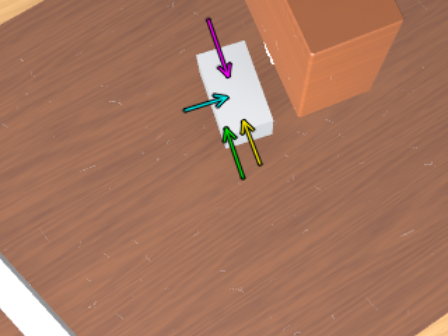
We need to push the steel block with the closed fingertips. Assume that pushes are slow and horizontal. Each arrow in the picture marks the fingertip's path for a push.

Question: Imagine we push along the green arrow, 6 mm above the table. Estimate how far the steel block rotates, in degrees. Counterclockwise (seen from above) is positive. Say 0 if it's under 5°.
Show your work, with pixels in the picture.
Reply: The push goes from (243, 177) to (226, 128).
In the picture, it goes mostly up.
The center of mass is at (235, 95).
The push's line passes left of the center of mass.
Pushing up, left of the center of mass, turns it clockwise.
Answer: -12
